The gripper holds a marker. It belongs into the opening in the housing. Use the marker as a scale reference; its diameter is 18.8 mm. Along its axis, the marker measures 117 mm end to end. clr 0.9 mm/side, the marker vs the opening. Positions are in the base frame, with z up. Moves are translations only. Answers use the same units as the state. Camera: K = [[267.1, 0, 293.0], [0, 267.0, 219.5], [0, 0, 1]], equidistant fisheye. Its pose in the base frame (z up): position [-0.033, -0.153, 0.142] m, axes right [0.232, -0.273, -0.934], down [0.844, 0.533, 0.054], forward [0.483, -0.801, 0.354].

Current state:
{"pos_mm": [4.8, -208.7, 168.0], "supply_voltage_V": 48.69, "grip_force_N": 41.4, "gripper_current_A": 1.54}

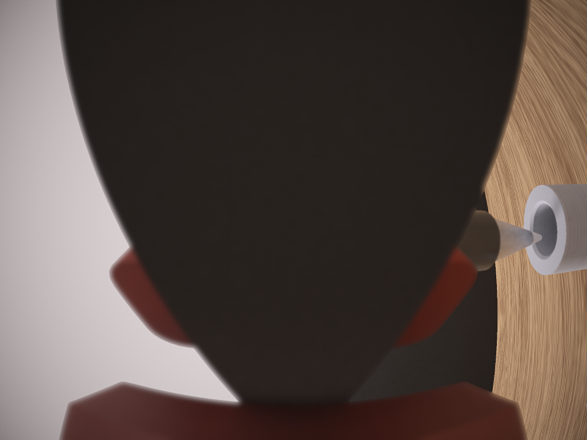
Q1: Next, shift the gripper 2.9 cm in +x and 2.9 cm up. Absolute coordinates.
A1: [33.8, -208.7, 197.0]

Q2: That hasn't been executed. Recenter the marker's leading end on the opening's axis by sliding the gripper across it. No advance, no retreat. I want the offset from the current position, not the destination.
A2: [0.3, -4.8, 0.0]
